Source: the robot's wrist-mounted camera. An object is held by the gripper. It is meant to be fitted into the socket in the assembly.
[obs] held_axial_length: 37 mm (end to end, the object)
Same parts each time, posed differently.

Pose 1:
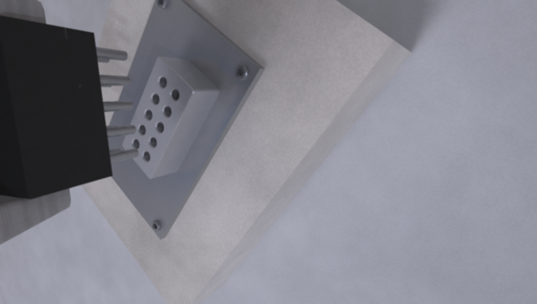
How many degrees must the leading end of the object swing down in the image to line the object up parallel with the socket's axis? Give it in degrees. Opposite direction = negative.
1

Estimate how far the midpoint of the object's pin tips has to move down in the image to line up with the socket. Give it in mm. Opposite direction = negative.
6

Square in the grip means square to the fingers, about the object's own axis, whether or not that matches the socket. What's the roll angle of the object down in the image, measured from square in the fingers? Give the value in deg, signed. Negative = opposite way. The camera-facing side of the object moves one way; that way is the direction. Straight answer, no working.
0
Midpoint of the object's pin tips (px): (121, 105)
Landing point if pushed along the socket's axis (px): (166, 104)
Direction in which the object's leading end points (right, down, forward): [0.40, -0.17, 0.90]

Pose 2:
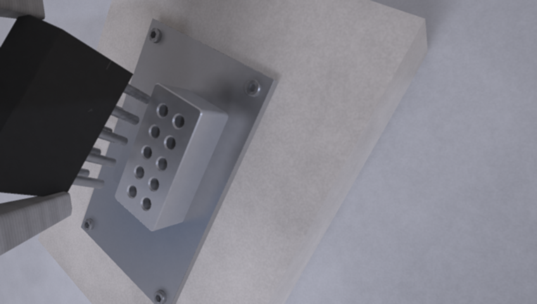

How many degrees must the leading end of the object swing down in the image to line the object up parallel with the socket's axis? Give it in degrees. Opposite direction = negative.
-14

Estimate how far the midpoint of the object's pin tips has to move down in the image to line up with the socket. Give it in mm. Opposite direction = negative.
7

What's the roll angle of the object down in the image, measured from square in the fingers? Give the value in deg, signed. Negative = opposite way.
24
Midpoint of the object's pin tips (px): (116, 136)
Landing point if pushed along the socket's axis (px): (131, 137)
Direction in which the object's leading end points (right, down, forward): [0.32, 0.22, 0.92]
